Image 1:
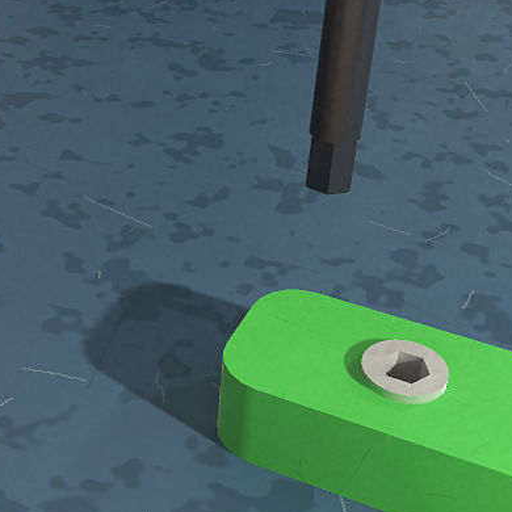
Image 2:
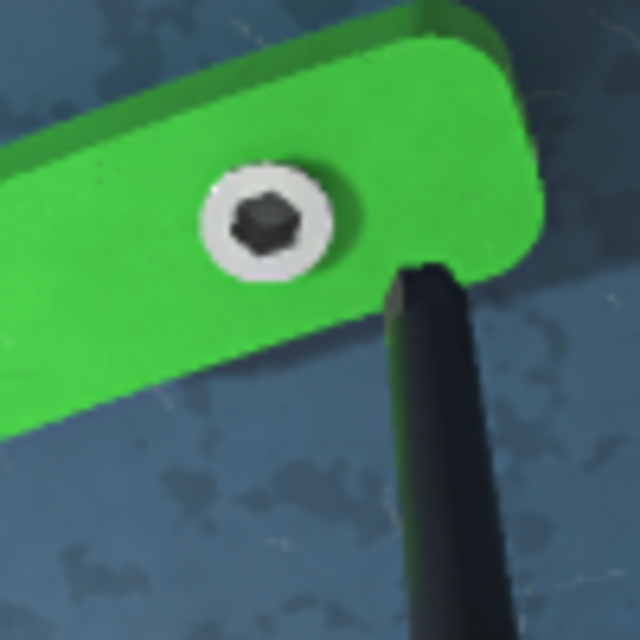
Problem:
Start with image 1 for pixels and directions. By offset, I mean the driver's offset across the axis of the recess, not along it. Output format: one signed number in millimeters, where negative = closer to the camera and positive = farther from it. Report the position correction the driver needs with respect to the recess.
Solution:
-6.1
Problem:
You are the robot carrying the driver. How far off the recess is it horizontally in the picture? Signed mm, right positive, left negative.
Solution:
-18.9 mm
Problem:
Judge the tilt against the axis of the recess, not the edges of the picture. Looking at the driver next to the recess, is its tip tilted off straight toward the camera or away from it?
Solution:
Its tip is tilted off toward the camera.
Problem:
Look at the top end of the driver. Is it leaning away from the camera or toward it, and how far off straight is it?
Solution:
Away from the camera, 7 degrees
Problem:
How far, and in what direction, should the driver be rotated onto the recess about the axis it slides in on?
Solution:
14 degrees counterclockwise
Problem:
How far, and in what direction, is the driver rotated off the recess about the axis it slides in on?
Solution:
14 degrees clockwise
